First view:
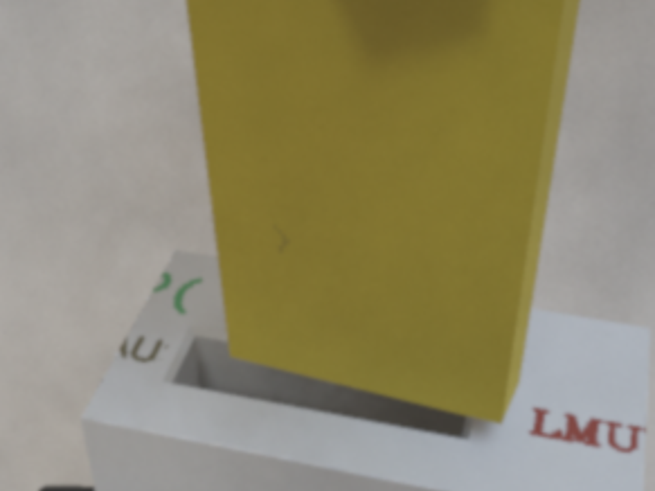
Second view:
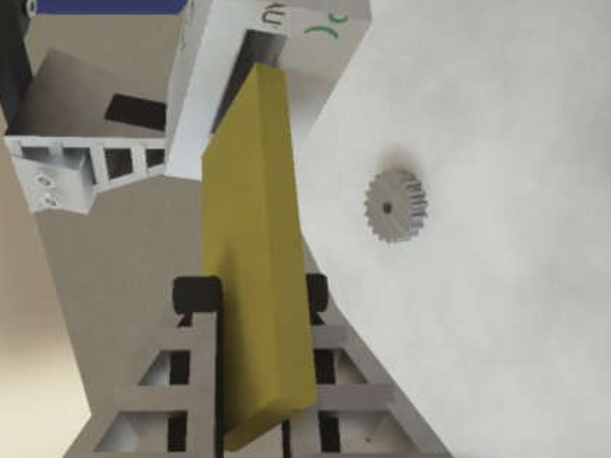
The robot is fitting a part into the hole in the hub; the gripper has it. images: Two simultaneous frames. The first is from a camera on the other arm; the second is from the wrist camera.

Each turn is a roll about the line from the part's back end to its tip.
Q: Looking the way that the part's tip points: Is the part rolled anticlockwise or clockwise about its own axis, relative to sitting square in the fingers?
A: Clockwise

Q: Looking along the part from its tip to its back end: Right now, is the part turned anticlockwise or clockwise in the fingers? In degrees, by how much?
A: 26 degrees anticlockwise
